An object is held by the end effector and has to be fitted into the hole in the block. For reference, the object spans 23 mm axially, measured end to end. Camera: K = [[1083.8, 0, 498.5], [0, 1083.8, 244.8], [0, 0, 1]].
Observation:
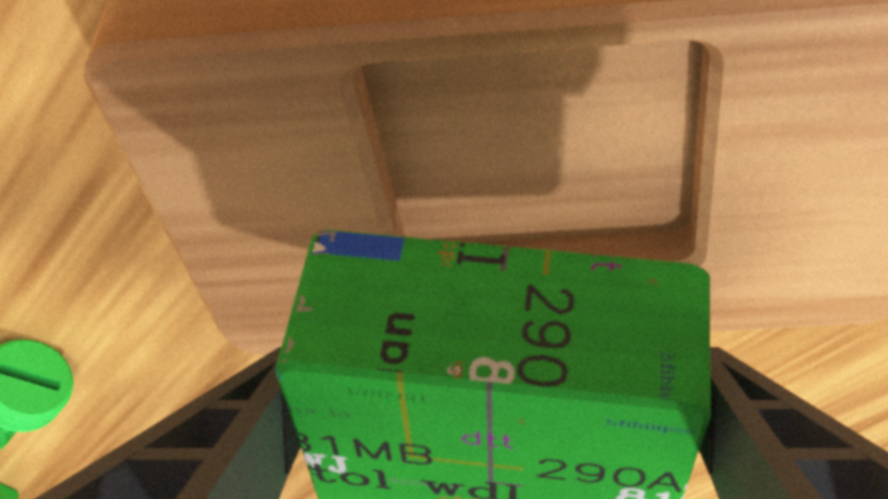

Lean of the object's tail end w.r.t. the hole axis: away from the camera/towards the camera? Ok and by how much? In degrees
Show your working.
Leading end at (507, 348)
20 mm back along its center line: (492, 463)
If it were straight, that would be at (508, 462)
The difference has a component of 1.3 px away from the camera
At about 3.08 px/mm, that's 1.3 / 3.08 = 0.4 mm
Its tail end leans asin(0.4 / 20) = 1° that way, so its leading end points towards the camera
=> 1° away
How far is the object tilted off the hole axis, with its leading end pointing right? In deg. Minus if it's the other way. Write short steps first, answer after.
Leading end at (507, 348)
20 mm back along its center line: (492, 463)
If it were straight, that would be at (508, 462)
The difference has a component of 15.8 px left
At about 6.73 px/mm, that's 15.8 / 6.73 = 2.3 mm
Its tail end leans asin(2.3 / 20) = 7° that way, so its leading end points right
=> 7
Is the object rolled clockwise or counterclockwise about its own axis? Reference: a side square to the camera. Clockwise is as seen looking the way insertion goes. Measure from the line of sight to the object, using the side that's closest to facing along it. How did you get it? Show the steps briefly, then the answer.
Across its leading end, its midline runs from (339, 331) to (680, 365)
Square to the camera, that would run from (338, 325) to (678, 371)
So it's rolled about 4° counterclockwise
=> Counterclockwise
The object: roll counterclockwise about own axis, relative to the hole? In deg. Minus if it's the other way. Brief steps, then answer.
Across its leading end, its midline runs from (339, 331) to (680, 365)
Matched to the hole, that would run from (341, 340) to (681, 357)
So it's rolled about 5° clockwise
=> -5
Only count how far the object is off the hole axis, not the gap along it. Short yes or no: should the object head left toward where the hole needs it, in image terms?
No
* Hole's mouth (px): (539, 181)
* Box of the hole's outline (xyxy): [347, 47, 712, 284]
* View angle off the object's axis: 59°
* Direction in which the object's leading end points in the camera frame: [0.12, -0.80, 0.59]
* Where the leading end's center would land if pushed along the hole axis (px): (506, 184)
